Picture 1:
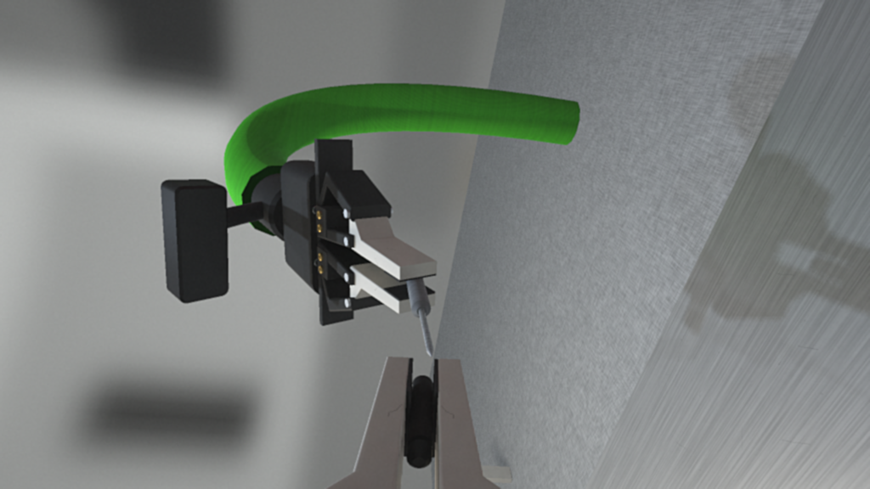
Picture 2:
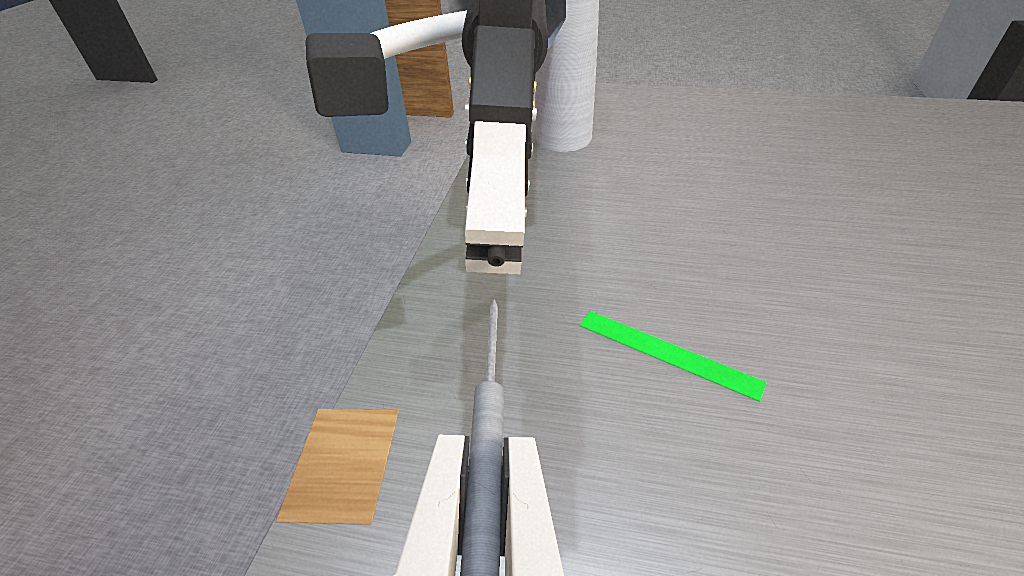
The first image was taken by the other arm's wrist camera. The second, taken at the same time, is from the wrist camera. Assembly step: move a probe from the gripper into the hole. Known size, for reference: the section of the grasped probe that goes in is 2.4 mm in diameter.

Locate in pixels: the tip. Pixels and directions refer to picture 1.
[431, 356]

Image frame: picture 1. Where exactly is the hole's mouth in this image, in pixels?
[422, 383]

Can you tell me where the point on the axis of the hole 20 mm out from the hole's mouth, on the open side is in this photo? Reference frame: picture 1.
[424, 348]

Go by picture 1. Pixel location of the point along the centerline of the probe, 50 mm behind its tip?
[418, 295]

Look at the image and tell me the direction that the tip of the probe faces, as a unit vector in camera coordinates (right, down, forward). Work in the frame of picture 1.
[0.13, 0.28, -0.95]

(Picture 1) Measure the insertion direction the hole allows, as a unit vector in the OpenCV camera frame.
[0.01, 0.28, -0.96]

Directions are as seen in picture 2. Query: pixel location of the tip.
[494, 299]

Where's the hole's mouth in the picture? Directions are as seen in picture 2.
[496, 261]

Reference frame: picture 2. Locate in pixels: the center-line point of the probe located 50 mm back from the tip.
[487, 434]

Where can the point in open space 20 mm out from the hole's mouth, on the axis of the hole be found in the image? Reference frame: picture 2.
[493, 306]

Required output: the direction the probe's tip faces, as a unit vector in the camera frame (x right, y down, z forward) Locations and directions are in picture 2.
[0.00, -0.66, 0.75]

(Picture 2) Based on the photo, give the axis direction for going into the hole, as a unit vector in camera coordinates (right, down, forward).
[0.01, -0.75, 0.67]

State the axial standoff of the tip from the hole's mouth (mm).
15.0 mm

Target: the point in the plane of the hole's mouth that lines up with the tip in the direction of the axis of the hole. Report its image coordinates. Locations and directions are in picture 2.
[495, 266]

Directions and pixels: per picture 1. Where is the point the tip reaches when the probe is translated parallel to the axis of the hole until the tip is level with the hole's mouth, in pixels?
[431, 383]

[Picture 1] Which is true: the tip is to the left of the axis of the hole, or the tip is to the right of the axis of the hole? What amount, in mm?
Right, 2.5 mm

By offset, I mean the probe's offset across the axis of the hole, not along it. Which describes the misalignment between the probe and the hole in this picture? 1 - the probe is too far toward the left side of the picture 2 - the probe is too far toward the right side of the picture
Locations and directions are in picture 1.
2

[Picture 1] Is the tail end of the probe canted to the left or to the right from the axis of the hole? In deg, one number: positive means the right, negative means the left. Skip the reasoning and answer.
-7
